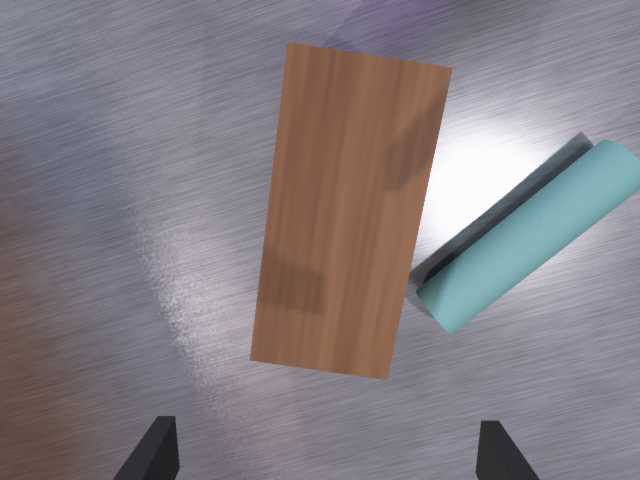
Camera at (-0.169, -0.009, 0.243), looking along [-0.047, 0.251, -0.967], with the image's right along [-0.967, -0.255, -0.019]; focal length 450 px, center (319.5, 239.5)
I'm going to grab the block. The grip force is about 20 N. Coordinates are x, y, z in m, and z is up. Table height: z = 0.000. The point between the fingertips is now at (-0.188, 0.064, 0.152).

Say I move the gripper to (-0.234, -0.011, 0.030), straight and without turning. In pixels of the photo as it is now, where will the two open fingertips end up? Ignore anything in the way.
(389, 152) and (545, 152)

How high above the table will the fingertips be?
0.030 m

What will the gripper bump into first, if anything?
The block

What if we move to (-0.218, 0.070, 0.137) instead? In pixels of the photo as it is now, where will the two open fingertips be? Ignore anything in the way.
(298, 449) and (558, 453)

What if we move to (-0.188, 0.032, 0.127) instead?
(227, 285) and (489, 287)

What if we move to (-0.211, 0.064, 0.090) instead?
(291, 343) and (483, 345)

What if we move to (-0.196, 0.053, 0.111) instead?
(250, 334) and (474, 336)

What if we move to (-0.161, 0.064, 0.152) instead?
(67, 416) and (370, 421)
